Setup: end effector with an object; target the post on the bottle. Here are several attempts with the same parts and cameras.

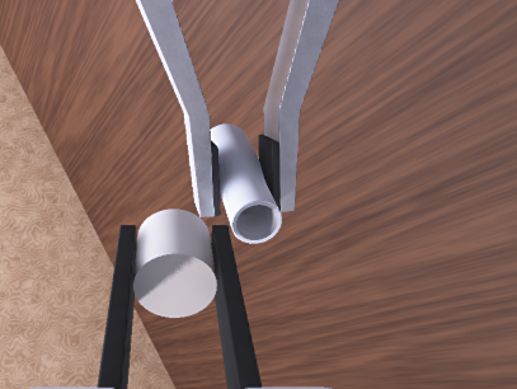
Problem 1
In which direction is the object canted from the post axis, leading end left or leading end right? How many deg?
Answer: Right, 3°

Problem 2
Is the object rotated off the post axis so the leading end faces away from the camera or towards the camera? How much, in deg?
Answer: Towards, 1°

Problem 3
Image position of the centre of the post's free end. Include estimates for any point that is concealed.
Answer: (256, 223)

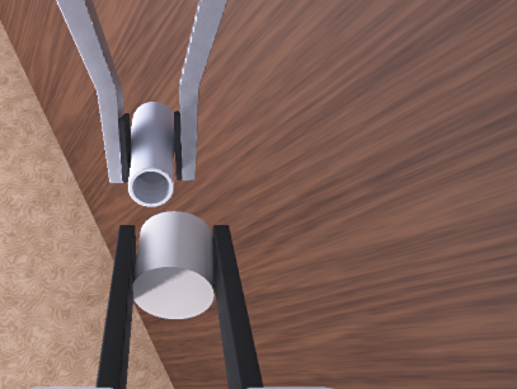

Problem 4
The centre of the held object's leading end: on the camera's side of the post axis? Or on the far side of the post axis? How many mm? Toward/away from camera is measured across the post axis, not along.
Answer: Far side, 4 mm

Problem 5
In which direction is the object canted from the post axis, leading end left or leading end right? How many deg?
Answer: Right, 4°

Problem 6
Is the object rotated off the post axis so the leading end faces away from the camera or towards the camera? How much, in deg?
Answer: Towards, 9°

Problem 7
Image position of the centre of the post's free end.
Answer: (150, 187)

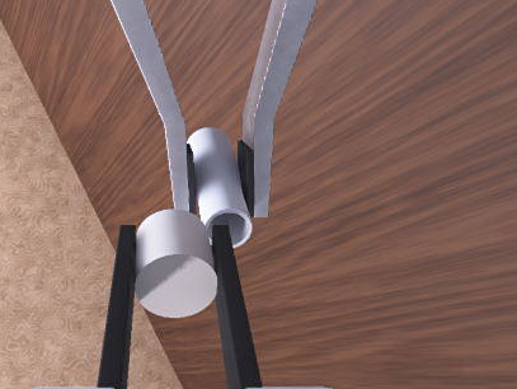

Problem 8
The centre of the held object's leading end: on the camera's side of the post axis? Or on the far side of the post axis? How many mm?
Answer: Camera's side, 3 mm

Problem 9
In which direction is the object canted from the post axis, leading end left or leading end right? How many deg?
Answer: Left, 1°

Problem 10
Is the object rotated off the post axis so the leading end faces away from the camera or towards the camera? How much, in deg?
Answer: 0°

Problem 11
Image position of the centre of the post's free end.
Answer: (227, 229)

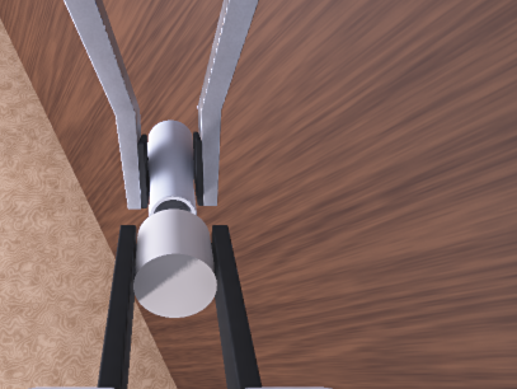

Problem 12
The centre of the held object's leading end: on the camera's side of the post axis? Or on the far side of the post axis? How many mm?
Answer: 0 mm

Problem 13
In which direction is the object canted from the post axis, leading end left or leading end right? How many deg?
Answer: 0°

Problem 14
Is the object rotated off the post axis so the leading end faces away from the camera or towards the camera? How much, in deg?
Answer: 0°

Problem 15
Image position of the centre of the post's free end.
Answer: (172, 216)

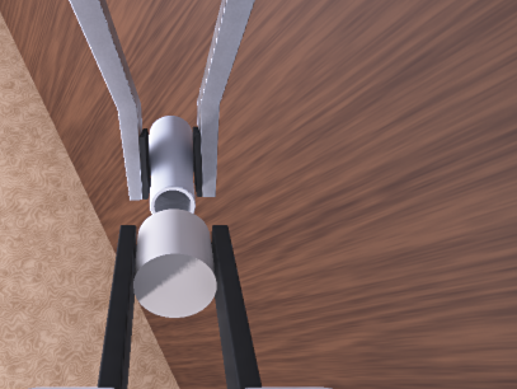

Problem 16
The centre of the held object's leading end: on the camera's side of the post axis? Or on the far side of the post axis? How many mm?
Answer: Camera's side, 1 mm

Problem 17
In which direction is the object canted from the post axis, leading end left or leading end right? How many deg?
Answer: 0°

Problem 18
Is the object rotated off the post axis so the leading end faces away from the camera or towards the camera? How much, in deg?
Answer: 0°

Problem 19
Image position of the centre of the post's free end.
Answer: (172, 206)

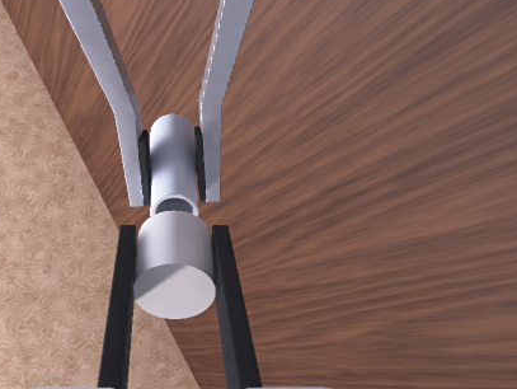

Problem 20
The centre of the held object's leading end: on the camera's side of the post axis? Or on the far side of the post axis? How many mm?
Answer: 0 mm

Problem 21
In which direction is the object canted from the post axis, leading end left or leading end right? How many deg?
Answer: Right, 1°

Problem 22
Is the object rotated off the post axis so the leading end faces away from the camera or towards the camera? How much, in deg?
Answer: Towards, 5°

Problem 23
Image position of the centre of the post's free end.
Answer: (174, 214)

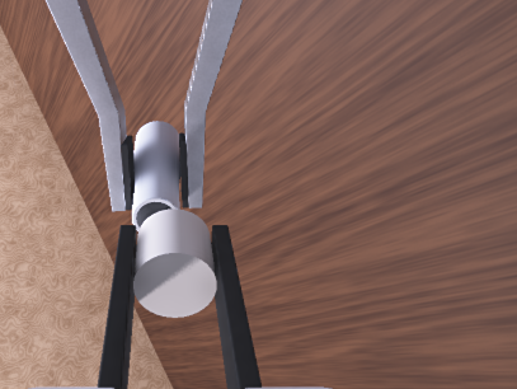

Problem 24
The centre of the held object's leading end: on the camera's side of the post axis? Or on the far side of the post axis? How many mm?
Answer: 0 mm

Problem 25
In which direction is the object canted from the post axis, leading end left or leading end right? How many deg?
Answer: 0°

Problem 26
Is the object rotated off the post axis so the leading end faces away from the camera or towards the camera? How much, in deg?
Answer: Away, 1°

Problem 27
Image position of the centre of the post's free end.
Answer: (156, 218)

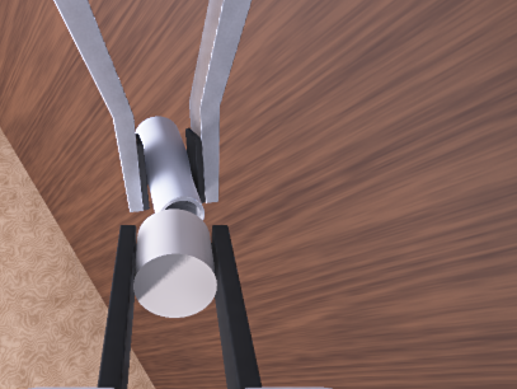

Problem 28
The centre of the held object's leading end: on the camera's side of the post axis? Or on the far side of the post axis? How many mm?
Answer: Camera's side, 1 mm

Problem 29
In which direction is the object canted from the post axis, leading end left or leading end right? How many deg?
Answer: Right, 8°

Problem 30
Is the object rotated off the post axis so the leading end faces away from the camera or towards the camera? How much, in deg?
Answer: Away, 4°

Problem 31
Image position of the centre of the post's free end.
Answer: (181, 217)
